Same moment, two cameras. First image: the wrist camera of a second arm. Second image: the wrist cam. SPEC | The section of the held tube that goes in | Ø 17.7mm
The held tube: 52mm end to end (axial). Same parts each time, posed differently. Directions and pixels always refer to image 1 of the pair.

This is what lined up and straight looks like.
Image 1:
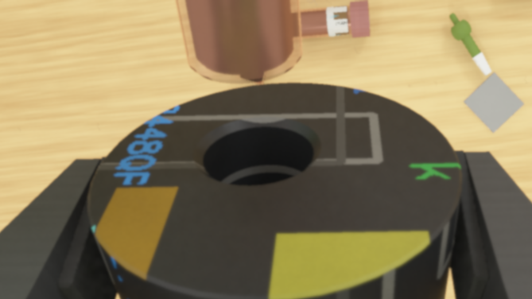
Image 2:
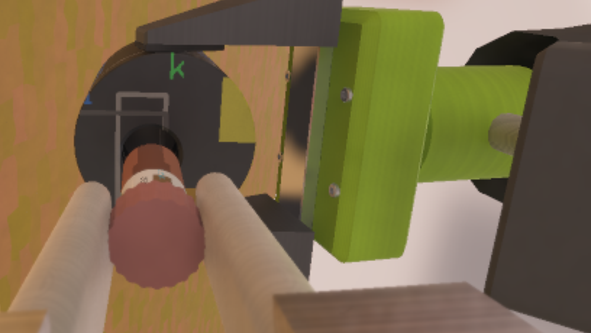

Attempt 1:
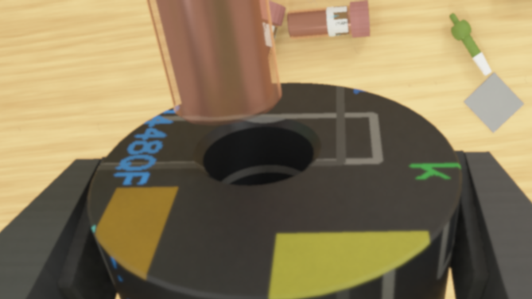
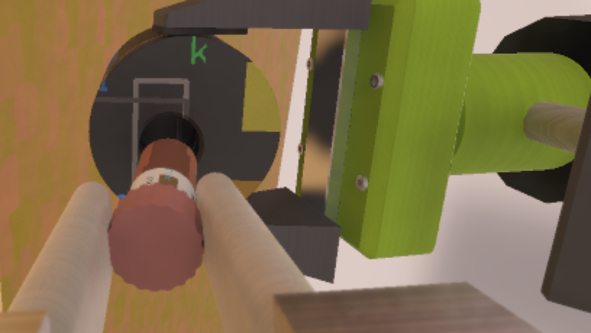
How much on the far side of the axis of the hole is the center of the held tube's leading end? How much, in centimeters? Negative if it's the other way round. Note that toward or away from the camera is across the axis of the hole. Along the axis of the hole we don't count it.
+0.1
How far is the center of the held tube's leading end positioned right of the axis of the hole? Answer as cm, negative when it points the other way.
-0.4
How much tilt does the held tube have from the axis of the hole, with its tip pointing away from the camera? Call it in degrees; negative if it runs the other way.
-7
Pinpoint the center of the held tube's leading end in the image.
[229, 105]
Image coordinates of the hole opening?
[257, 148]
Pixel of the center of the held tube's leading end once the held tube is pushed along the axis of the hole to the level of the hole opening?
[236, 146]

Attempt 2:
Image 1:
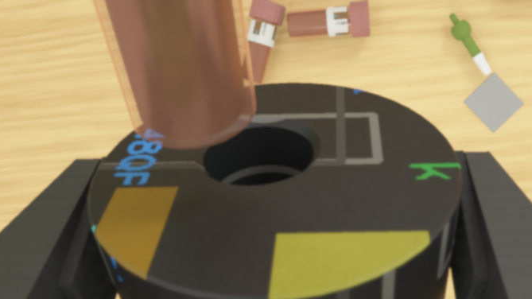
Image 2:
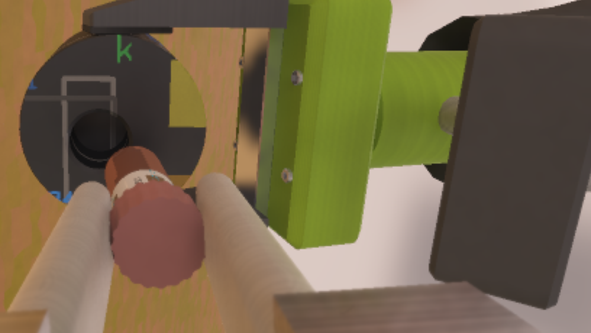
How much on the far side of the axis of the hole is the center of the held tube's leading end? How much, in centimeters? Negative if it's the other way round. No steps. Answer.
-0.9
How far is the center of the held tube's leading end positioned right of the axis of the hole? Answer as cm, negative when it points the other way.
-0.9
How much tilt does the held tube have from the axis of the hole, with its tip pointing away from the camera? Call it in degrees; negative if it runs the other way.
+5
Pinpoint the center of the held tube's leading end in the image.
[195, 116]
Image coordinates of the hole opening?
[257, 148]
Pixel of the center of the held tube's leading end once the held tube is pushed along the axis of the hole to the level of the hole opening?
[210, 185]
